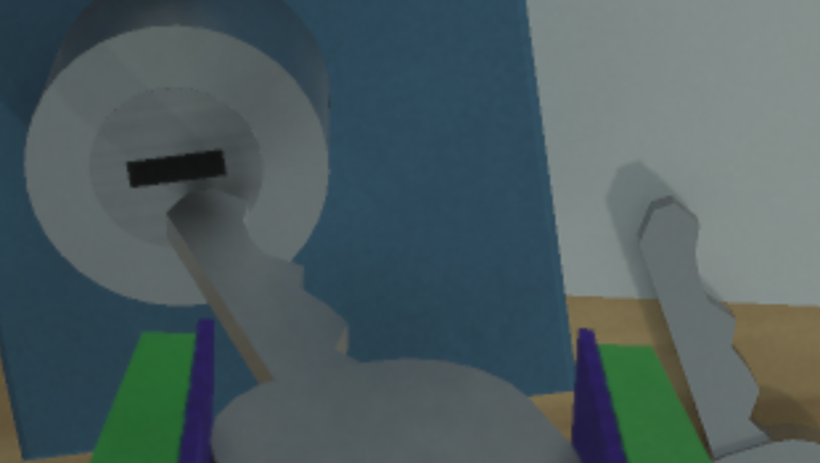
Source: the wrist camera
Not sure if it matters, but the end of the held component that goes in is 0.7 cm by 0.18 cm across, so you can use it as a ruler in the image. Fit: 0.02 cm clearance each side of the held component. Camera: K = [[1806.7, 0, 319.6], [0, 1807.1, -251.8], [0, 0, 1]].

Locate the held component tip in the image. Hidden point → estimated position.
(200, 202)
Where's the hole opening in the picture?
(176, 168)
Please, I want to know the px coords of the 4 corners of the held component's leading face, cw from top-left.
(187, 192), (214, 188), (214, 211), (187, 215)
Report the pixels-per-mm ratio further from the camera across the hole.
12.4
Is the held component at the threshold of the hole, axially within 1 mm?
yes
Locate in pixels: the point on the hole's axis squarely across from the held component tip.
(175, 171)
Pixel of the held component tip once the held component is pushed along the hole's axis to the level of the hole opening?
(201, 198)
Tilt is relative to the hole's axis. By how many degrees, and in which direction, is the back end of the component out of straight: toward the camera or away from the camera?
7°, toward the camera
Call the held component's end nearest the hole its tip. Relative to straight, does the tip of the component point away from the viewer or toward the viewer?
away
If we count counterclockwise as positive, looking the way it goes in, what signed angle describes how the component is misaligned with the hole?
-10°
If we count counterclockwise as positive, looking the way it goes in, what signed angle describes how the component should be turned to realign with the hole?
10°
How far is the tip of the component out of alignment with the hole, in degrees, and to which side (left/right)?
20 degrees, left
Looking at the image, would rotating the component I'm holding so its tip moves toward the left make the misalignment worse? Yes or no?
Yes
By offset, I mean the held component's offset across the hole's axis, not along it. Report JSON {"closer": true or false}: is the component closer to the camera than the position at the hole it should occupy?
{"closer": false}
